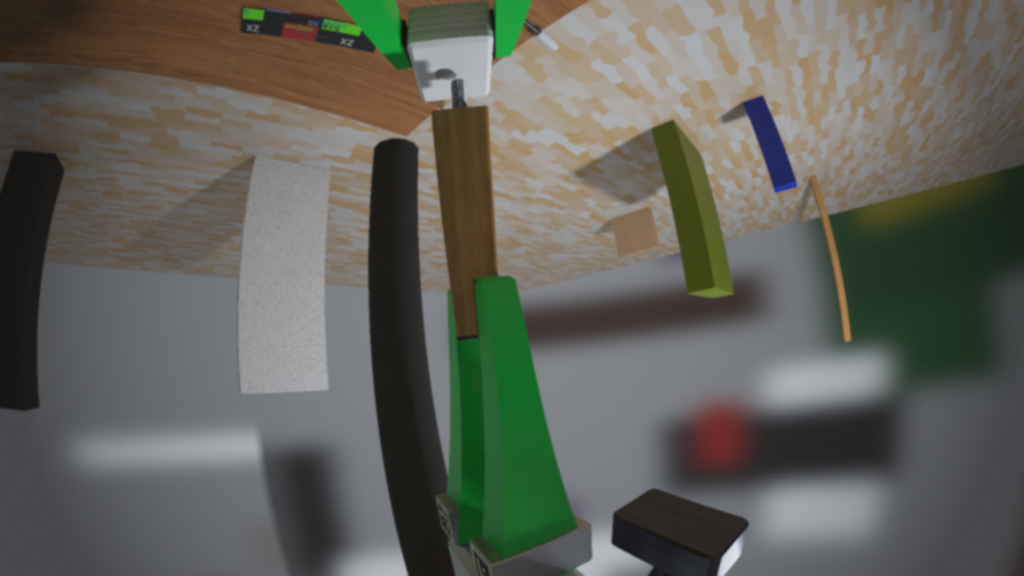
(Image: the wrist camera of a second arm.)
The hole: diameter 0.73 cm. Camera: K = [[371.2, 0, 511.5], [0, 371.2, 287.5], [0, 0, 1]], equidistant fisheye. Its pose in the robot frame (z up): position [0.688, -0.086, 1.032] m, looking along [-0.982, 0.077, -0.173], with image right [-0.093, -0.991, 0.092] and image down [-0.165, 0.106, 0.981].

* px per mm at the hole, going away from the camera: 1.4
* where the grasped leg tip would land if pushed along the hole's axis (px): (457, 75)
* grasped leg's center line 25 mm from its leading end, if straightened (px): (462, 138)

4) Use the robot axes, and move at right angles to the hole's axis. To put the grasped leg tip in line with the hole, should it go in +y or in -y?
+y
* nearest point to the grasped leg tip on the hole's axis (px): (443, 81)
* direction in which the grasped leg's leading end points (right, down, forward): [-0.10, -0.99, 0.05]

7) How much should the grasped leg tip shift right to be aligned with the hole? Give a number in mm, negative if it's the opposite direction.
-5.5

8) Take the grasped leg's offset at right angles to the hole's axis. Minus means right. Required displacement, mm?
5.5 mm
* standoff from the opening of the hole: 3.3 mm

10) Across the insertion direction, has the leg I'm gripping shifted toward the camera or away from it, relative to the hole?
It has shifted away from the camera.

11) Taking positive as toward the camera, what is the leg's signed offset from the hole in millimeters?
-1.5 mm
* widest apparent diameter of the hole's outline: 19 px
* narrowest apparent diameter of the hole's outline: 10 px

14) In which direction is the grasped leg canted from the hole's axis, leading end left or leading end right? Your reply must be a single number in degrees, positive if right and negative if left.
0

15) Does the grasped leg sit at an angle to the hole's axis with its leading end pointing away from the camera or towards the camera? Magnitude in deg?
3 deg away

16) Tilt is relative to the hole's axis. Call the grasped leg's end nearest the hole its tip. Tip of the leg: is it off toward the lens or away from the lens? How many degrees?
Away from the lens, 3°

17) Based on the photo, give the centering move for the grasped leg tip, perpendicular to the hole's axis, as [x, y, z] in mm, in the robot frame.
[2.5, 5.1, 0.4]

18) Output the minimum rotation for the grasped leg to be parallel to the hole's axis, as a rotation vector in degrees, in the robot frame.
[0, -3, 0]
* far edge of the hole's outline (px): (444, 79)
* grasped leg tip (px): (458, 82)
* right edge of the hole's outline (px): (453, 73)

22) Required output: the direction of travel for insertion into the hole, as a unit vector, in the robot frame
[0.17, 0.00, -0.99]
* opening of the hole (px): (443, 74)
